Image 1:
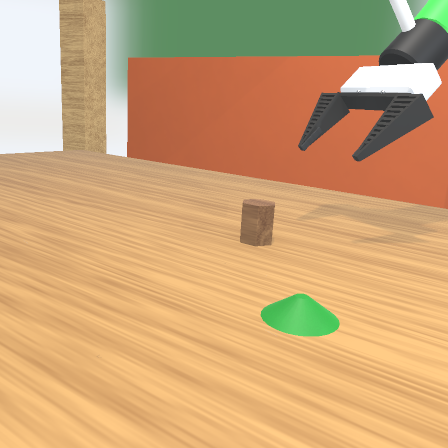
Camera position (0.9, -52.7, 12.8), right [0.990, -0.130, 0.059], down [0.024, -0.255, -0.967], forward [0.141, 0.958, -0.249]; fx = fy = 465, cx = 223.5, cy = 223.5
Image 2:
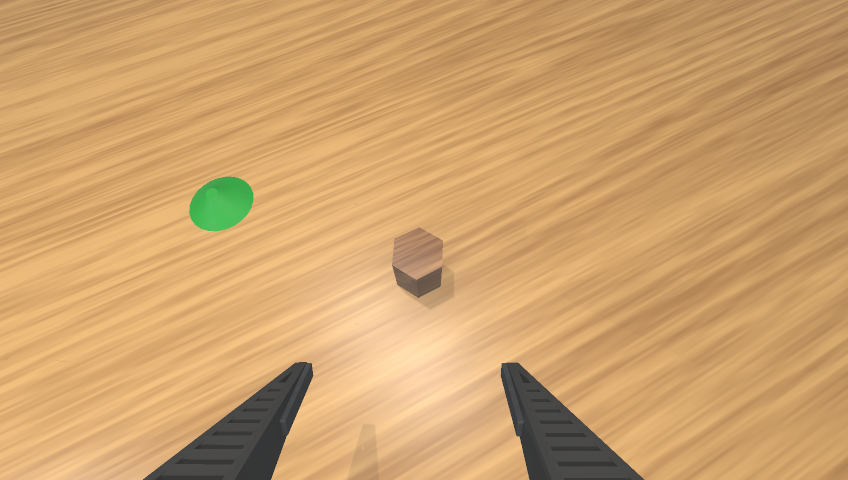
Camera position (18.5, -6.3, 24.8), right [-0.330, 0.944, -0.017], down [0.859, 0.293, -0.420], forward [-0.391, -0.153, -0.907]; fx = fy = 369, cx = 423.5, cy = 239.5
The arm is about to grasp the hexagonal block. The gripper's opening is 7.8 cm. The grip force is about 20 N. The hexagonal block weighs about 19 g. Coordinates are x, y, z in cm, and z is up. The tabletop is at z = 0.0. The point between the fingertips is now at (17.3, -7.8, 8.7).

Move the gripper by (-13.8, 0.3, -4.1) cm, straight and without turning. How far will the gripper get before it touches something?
All the way

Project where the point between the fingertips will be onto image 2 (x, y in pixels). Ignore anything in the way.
(486, 168)

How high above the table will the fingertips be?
4.6 cm
